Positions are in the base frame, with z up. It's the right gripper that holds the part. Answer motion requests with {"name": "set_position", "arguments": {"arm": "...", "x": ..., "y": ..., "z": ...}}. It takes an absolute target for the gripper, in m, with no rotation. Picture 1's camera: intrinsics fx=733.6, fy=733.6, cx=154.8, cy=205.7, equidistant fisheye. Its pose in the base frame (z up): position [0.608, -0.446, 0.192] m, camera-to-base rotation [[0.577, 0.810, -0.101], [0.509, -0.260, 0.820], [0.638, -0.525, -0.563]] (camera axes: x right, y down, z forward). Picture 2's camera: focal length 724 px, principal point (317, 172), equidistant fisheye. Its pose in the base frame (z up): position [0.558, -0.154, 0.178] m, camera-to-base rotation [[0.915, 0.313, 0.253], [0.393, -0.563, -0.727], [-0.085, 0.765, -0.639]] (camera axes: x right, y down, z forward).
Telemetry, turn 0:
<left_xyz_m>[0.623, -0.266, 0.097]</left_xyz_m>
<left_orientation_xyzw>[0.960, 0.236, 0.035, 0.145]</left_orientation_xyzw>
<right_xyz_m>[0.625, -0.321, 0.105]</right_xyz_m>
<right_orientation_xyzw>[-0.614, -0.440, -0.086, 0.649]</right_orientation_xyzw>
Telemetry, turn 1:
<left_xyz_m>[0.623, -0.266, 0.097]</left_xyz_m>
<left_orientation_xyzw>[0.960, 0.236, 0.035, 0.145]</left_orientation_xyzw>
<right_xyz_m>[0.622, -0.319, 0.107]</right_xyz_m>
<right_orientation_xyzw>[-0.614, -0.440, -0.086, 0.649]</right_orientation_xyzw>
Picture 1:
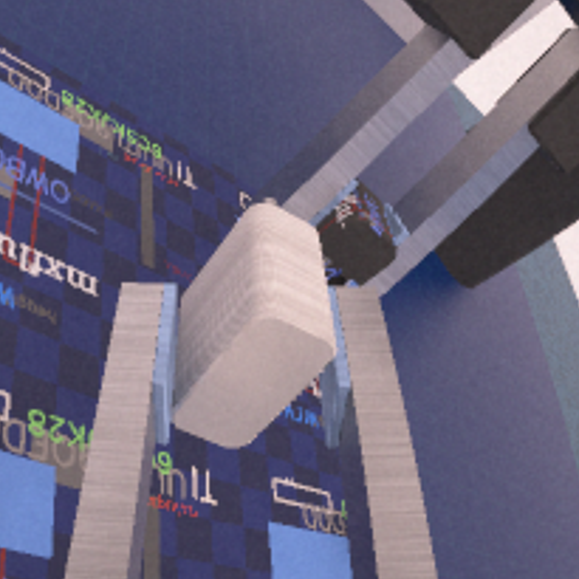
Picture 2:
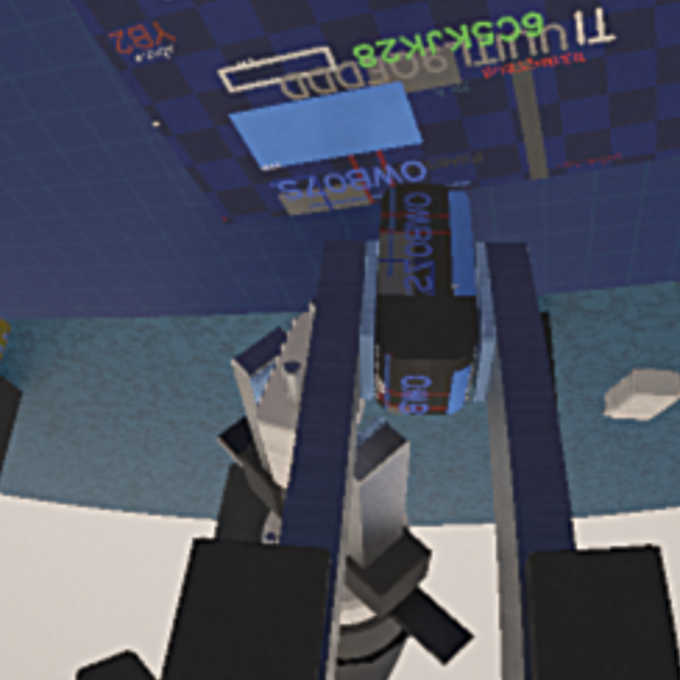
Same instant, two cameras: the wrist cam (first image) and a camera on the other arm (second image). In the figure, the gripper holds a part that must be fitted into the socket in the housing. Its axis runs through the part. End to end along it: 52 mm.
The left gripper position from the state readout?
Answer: [0.623, -0.266, 0.097]
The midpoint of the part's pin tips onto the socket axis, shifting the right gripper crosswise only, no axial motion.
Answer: {"name": "set_position", "arguments": {"arm": "right", "x": 0.648, "y": -0.306, "z": 0.102}}
